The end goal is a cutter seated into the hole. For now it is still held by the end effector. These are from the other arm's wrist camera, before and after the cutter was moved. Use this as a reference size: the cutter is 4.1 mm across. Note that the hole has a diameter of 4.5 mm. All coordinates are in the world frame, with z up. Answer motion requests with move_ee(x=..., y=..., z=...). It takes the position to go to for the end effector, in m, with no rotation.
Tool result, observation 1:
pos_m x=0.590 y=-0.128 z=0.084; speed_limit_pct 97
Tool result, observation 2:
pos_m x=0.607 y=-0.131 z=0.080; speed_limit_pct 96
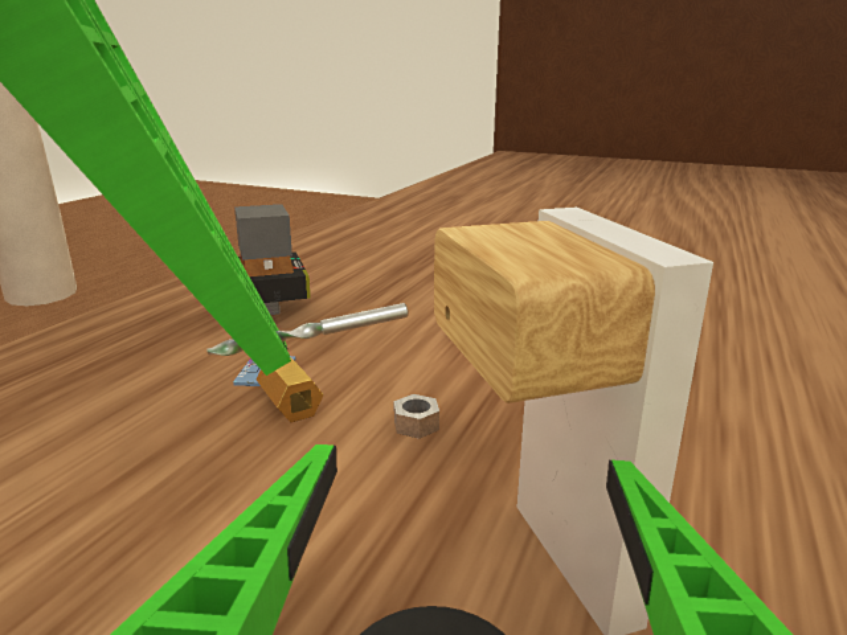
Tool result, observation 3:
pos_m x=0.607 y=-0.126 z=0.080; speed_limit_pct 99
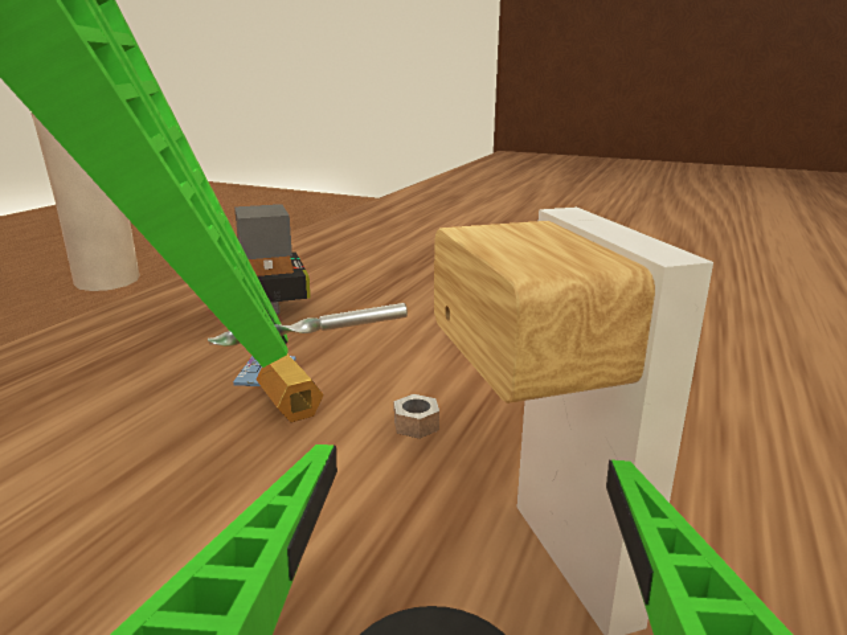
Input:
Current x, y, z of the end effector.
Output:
x=0.607 y=-0.126 z=0.080

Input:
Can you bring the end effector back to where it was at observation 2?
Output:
move_ee(x=0.607, y=-0.131, z=0.080)

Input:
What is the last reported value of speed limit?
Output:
99%

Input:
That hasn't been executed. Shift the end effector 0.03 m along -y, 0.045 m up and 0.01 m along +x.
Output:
move_ee(x=0.617, y=-0.156, z=0.125)
